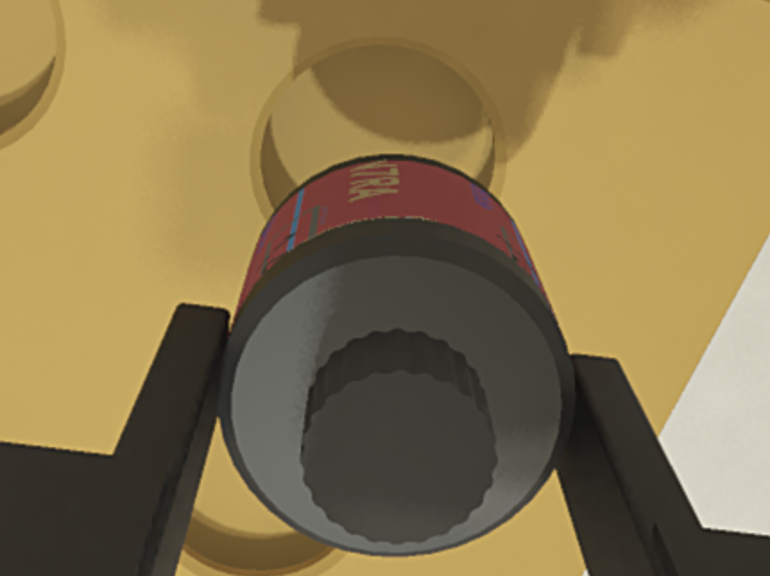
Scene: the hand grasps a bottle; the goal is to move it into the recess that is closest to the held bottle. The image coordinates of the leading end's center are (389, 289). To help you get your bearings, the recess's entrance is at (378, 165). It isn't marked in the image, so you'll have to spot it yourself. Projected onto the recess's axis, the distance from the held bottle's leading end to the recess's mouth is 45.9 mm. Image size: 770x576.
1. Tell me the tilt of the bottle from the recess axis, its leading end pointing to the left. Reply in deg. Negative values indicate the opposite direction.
-1

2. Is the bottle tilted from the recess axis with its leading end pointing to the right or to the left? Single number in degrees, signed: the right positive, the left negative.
+1

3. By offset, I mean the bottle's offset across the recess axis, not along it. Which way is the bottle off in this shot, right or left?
It's off to the left.

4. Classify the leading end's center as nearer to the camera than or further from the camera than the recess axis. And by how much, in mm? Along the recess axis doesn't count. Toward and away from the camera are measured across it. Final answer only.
2.6 mm further

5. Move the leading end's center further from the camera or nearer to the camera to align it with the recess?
nearer

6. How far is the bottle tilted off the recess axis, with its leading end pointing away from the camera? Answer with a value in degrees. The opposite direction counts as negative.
+7

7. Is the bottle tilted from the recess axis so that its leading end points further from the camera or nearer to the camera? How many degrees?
7° further
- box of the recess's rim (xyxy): [261, 48, 496, 271]
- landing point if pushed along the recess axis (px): (375, 179)
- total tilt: 7°
